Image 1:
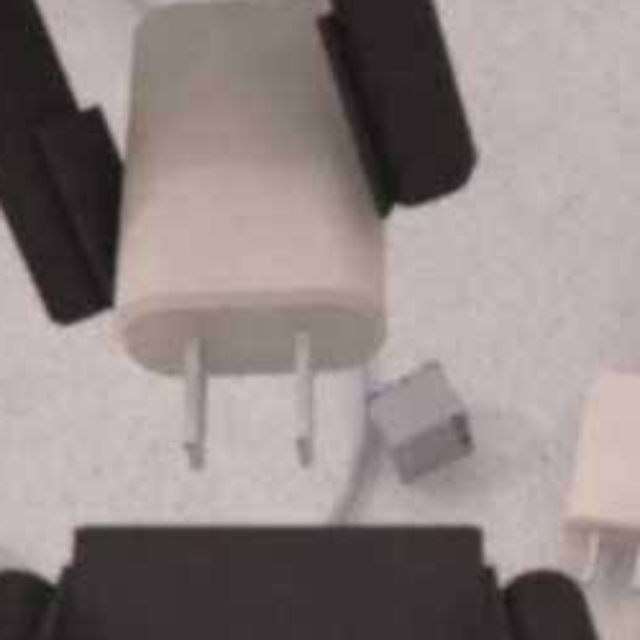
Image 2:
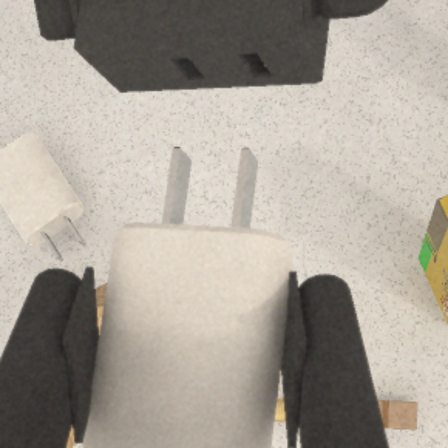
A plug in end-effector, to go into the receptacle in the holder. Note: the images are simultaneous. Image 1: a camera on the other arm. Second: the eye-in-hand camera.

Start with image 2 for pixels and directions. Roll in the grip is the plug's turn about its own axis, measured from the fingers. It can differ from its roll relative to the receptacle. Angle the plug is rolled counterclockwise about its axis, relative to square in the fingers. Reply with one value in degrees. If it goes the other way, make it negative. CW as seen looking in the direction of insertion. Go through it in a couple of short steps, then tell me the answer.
Across its tip, its midline runs from (178, 152) to (254, 153)
Square in the fingers, that would run from (176, 148) to (255, 157)
So it's rolled about 17° counterclockwise
Final answer: 17
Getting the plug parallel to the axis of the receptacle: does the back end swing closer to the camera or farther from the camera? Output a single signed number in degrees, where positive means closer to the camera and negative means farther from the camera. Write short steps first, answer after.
If it were straight, the plug would be seen about 71° from end-on
It's seen about 71° from end-on
Its back end leans 71 - 71 = 0°
Final answer: 0
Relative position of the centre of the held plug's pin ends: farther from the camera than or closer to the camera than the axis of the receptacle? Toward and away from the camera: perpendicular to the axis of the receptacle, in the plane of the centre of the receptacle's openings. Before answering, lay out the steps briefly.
Image 2: tip at (215, 153), receptacle at (221, 67)
Image 1: tip at (248, 457), receptacle at (237, 555)
Let g be the gap along the axis, d the offset away from image 2's camera, and s the offset to the right in image 2
s ≈ 1.1 mm
In image 2 it looks 14.4 mm out along the axis: 0.9 g + 0.43 d = 14.4
In image 1 it looks 11.1 mm out along the axis: 0.91 g - 0.37 d - 0.2 s = 11.1
Solving: g = 14.1 mm, d = 4.0 mm
Final answer: farther
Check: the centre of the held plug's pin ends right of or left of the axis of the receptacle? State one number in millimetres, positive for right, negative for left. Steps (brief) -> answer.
Tip at (215, 153), receptacle at (221, 67)
Gap along the axis ≈ 14.1 mm
Pushed straight in, it lands at (226, 78)
Its miss has a component of 6.1 px right
Scale that way ≈ 5.63 px/mm
Offset = 6.1 / 5.63 = 1.1 mm
Final answer: 1.1
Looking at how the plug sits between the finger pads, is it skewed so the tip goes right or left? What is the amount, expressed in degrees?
right, 6°
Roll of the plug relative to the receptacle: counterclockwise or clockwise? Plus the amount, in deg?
clockwise, 4°
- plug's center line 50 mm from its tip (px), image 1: (257, 108)
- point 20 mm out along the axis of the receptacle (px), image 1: (241, 392)
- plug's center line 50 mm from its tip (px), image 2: (177, 434)
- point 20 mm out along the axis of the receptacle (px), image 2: (206, 177)
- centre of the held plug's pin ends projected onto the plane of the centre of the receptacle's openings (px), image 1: (245, 570)
